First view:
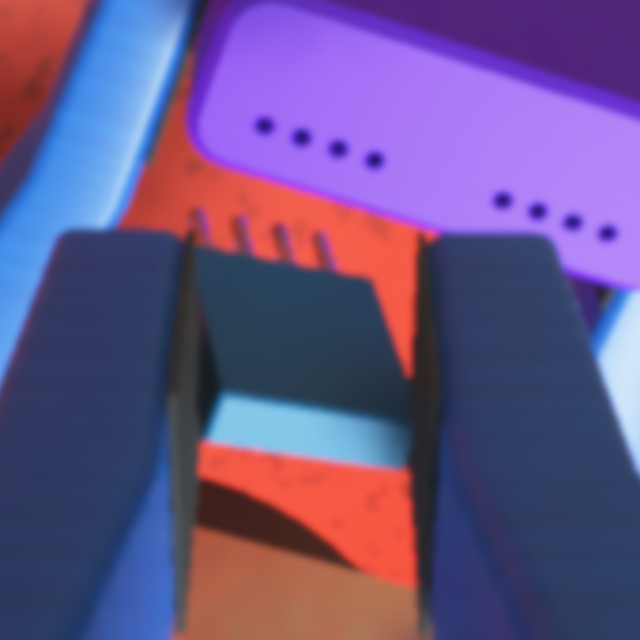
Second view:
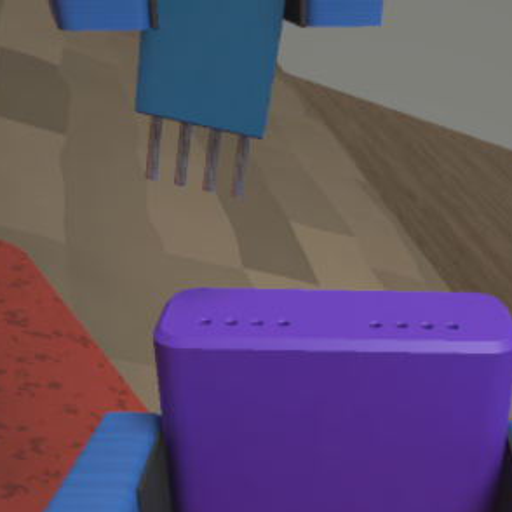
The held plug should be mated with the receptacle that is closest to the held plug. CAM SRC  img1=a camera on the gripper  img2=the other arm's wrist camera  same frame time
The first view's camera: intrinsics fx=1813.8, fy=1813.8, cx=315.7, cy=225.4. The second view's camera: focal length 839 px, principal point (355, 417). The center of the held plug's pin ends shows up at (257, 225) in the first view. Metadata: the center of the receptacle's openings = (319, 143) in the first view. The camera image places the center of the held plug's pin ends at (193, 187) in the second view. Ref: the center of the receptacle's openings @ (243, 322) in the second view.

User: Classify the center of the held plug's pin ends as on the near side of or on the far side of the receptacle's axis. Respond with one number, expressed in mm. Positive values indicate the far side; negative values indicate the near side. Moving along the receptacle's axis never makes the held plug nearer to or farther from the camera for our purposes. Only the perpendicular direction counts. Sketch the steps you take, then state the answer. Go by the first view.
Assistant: The first view: tip at (257, 225), receptacle at (319, 143)
The second view: tip at (193, 187), receptacle at (243, 322)
Let g be the gap along the axis, d the offset away from the first view's camera, and s the offset to the right in the first view
s ≈ -5.1 mm
In the first view it looks 6.6 mm out along the axis: 0.47 g + 0.88 d + 0.03 s = 6.6
In the second view it looks 16.8 mm out along the axis: 0.91 g - 0.42 d + 0.08 s = 16.8
Solving: g = 18.0 mm, d = -1.9 mm
So: -1.9

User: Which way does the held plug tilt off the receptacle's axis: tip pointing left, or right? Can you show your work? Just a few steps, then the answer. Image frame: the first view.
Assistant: Tip at (257, 225)
20 mm back along its center line: (300, 378)
If it were straight, that would be at (249, 367)
The difference has a component of 50.4 px right
At about 13.97 px/mm, that's 50.4 / 13.97 = 3.6 mm
Its rear end leans asin(3.6 / 20) = 10° that way, so its tip points left
So: left

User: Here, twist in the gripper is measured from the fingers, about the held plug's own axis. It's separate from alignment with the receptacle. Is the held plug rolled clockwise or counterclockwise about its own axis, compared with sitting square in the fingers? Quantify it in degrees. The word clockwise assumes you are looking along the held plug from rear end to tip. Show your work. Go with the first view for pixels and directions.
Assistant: Across its tip, its midline runs from (188, 211) to (324, 238)
Square in the fingers, that would run from (185, 231) to (328, 218)
So it's rolled about 19° clockwise
So: clockwise, 19°

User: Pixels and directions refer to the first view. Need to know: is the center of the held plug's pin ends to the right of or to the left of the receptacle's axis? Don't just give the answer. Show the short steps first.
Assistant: Tip at (257, 225), receptacle at (319, 143)
Gap along the axis ≈ 18.1 mm
Pushed straight in, it lands at (263, 122)
Its miss has a component of 57.0 px left
Scale that way ≈ 11.14 px/mm
Offset = 57.0 / 11.14 = 5.1 mm
So: left

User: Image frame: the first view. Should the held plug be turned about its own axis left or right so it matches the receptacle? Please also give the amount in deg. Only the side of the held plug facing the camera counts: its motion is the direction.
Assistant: 0°

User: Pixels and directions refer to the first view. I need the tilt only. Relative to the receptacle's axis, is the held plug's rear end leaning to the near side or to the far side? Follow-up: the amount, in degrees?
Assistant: far side, 3°

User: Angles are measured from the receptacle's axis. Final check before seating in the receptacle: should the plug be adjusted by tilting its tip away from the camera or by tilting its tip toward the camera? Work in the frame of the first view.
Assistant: It should be adjusted by tilting its tip 3° away from the camera.

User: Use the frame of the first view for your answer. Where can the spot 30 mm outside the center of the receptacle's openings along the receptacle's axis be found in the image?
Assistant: (320, 328)

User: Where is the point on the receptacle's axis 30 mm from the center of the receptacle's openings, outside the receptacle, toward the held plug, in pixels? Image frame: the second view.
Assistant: (233, 87)

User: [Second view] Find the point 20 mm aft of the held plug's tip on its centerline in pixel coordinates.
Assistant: (214, 13)

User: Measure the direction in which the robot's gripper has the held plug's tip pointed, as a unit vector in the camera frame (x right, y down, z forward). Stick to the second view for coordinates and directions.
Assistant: [-0.22, 0.83, 0.51]

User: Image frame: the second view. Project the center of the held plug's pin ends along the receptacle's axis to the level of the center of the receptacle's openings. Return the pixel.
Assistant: (203, 320)
